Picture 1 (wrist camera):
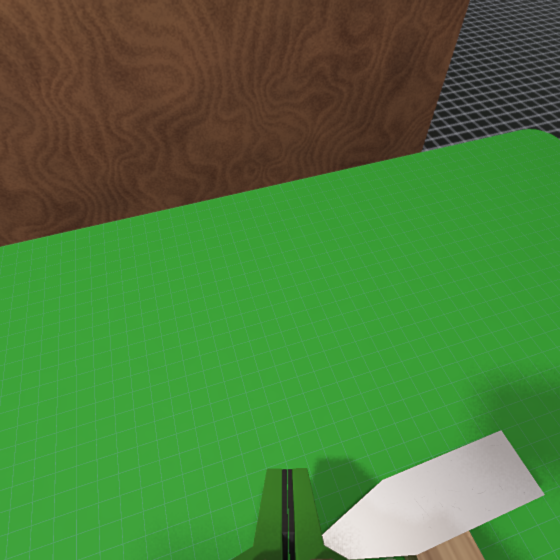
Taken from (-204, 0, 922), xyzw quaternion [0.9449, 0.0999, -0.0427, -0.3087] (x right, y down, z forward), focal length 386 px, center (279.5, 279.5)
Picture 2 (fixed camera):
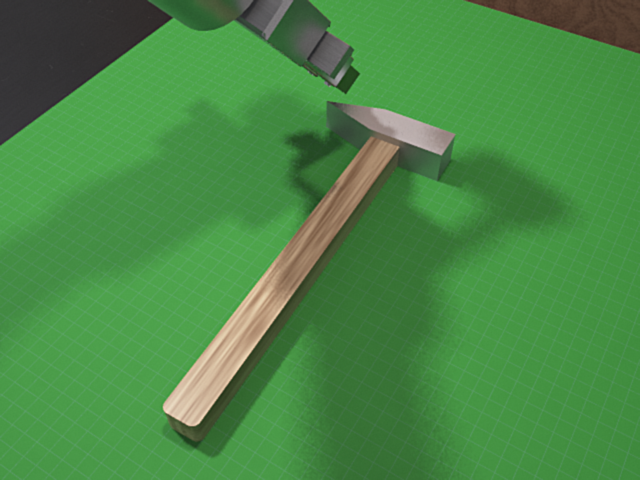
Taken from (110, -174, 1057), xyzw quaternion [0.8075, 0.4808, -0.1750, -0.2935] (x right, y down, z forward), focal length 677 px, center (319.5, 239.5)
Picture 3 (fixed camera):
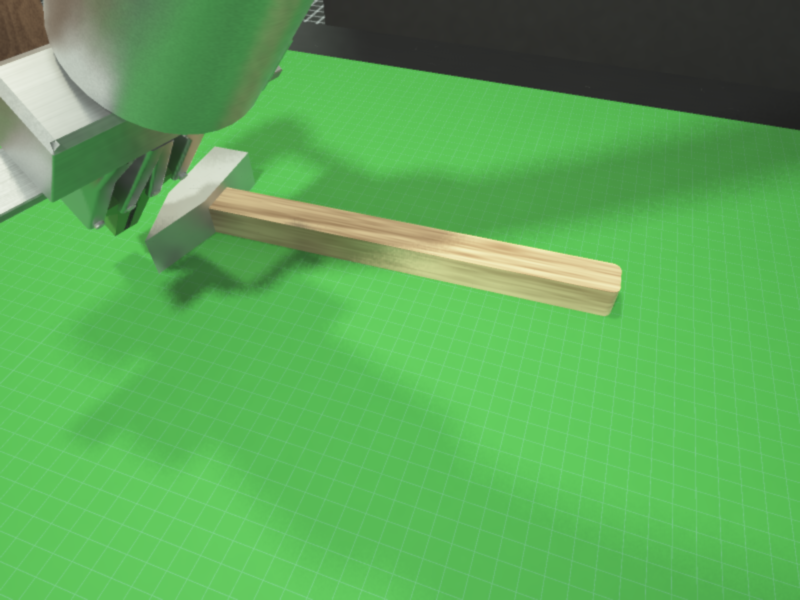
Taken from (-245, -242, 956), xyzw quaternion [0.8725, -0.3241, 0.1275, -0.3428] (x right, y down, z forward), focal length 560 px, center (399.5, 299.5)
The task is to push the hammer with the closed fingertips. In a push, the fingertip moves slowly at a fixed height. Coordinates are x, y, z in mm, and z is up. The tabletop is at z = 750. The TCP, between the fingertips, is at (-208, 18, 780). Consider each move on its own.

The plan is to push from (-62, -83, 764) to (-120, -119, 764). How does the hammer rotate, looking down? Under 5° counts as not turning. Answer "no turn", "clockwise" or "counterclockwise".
clockwise

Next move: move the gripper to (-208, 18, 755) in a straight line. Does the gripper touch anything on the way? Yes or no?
Yes

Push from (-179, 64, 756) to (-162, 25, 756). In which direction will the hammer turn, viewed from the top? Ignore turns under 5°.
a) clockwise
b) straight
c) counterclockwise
b

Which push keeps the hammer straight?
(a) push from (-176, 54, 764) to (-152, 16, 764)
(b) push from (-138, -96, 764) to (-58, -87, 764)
(a)

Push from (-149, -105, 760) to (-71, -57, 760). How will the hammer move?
It slides, and turns counterclockwise by about 25° (seen from above).

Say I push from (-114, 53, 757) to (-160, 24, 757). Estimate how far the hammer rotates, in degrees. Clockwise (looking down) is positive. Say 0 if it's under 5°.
-15

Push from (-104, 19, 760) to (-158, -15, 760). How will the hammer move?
It slides, and turns clockwise by about 40° (seen from above).

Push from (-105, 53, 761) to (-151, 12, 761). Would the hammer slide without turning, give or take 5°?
Yes.
